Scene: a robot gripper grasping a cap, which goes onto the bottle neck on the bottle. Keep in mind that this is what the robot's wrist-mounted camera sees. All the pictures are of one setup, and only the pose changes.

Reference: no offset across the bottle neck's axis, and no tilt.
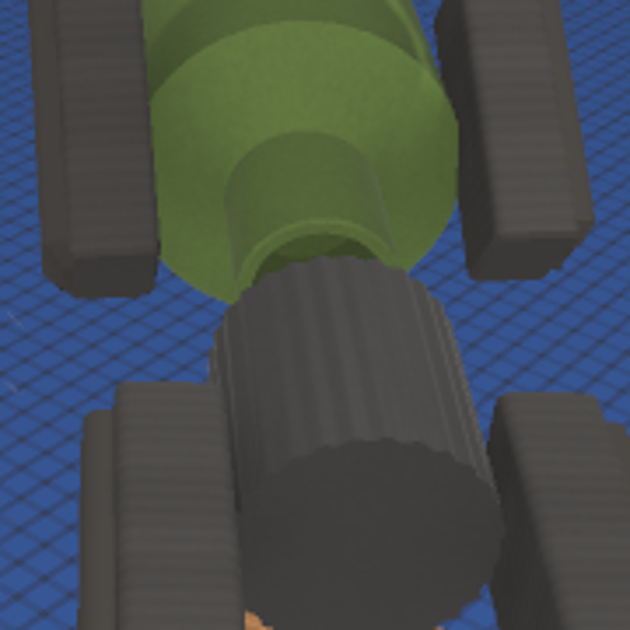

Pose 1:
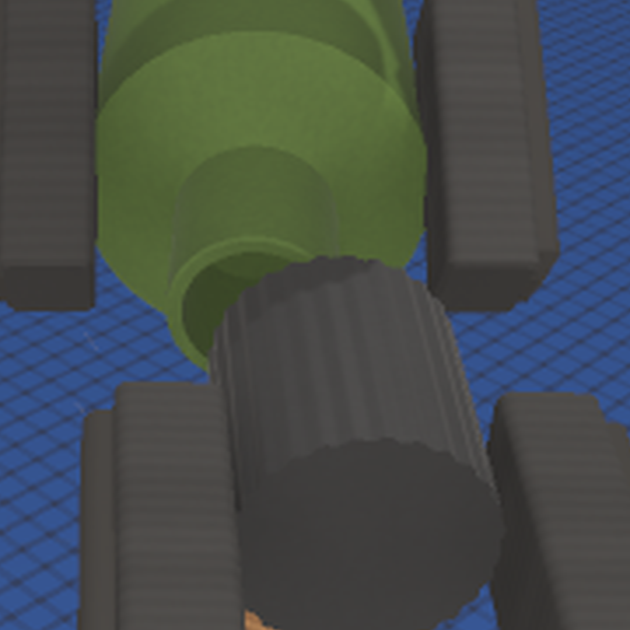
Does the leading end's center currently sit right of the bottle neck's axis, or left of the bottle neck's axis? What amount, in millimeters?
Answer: Right, 7 mm
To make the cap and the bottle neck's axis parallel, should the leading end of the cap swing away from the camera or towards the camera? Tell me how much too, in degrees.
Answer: Away, 1.1°
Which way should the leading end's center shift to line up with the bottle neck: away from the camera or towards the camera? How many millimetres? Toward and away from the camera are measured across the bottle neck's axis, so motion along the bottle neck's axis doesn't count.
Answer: Towards, 3 mm

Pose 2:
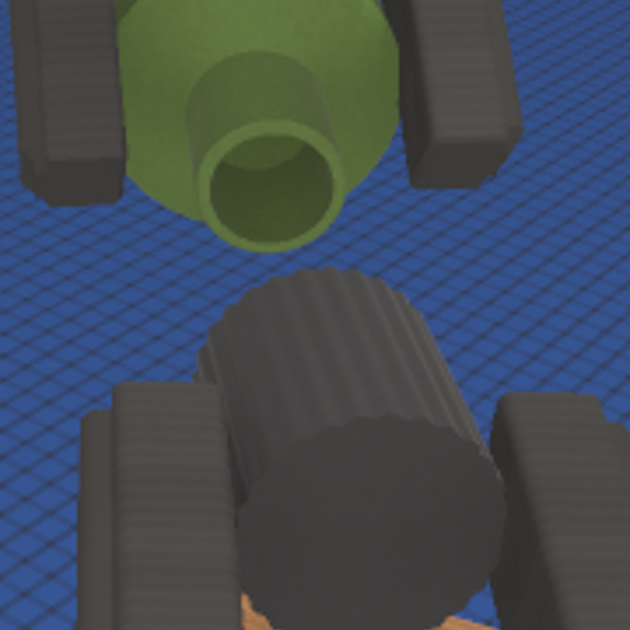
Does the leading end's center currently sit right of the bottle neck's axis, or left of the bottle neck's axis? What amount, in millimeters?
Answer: 0 mm
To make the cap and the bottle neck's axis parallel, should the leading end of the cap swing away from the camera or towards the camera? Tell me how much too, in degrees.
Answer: Towards, 4.9°
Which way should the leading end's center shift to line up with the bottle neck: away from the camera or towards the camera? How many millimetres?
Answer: Towards, 2 mm

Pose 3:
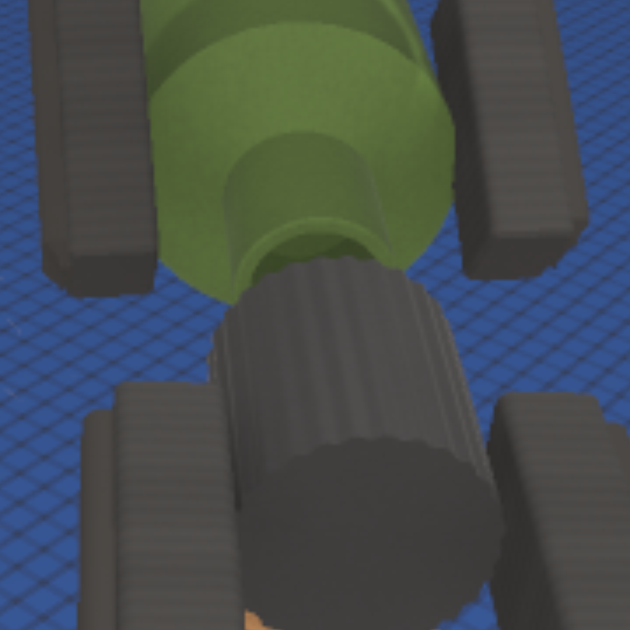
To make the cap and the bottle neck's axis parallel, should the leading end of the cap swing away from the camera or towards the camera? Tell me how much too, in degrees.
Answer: Towards, 0.3°
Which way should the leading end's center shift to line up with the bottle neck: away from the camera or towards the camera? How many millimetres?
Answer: Away, 1 mm

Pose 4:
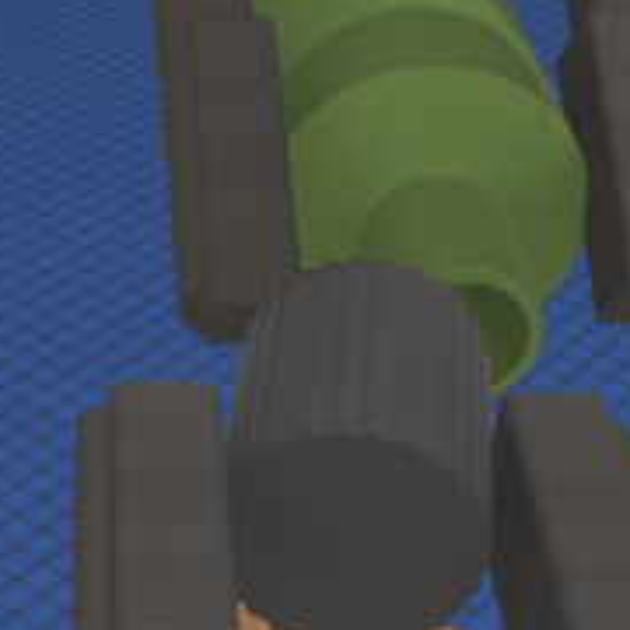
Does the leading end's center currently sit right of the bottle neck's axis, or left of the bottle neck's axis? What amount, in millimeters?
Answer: Left, 9 mm
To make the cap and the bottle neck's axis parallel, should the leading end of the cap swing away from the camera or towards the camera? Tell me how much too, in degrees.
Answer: Towards, 4.1°
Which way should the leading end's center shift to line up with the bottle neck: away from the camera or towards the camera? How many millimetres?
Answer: Away, 5 mm

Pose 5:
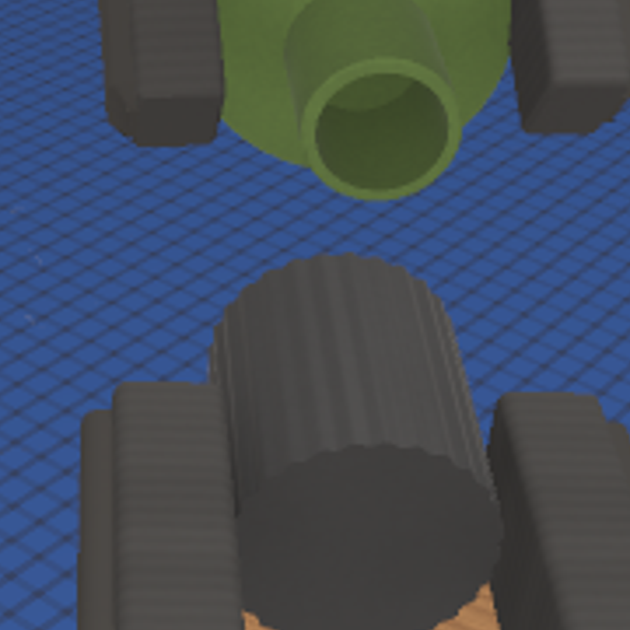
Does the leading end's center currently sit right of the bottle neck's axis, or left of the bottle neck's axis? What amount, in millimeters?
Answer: Left, 8 mm
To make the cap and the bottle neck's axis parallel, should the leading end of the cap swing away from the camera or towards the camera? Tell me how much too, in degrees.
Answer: Away, 0.5°
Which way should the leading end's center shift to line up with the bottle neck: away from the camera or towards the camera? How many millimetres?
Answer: Towards, 8 mm
